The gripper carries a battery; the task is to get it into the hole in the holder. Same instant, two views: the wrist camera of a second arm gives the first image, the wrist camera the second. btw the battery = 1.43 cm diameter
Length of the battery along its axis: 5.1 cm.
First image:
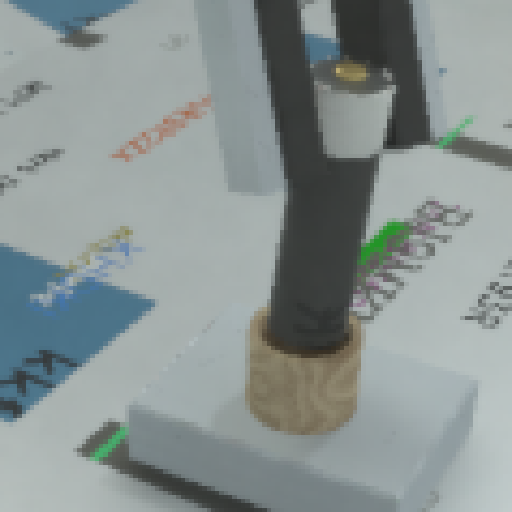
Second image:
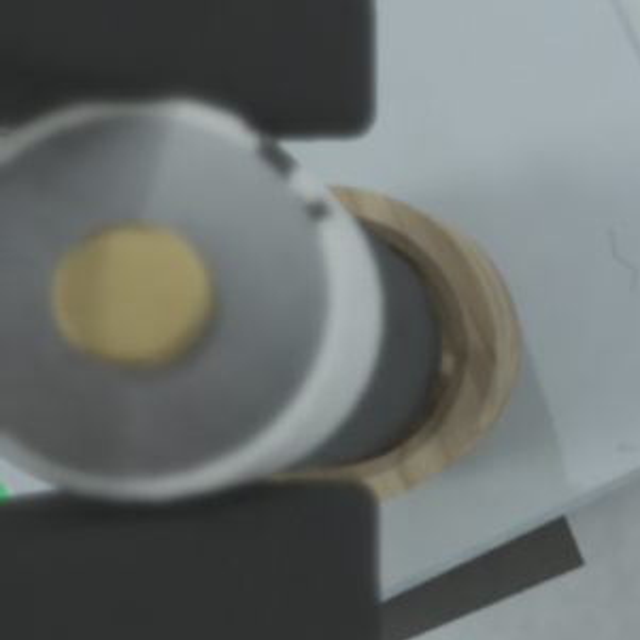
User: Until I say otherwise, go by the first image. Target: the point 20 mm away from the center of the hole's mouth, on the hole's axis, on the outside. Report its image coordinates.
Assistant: (312, 234)

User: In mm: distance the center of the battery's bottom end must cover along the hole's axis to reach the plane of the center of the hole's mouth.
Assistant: 0.7 mm

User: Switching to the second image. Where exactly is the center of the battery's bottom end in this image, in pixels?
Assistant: (325, 347)

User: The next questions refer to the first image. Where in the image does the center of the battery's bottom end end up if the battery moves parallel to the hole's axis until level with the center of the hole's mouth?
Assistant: (306, 329)

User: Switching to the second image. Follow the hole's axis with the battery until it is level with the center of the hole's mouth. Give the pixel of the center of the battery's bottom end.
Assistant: (328, 347)

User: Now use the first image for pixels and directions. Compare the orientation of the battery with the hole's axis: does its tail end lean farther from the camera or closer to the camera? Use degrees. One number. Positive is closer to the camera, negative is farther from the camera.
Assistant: 1

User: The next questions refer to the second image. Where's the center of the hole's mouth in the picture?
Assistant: (328, 348)

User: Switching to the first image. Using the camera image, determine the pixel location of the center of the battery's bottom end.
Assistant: (306, 326)

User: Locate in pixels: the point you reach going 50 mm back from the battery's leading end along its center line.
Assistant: (350, 75)

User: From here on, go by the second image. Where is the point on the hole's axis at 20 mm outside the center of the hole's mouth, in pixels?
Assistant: (249, 353)

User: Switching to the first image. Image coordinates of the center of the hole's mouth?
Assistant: (306, 330)

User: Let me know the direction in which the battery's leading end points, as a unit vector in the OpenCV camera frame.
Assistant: [-0.15, 0.81, 0.56]

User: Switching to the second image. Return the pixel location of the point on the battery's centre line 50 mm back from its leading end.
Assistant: (137, 296)
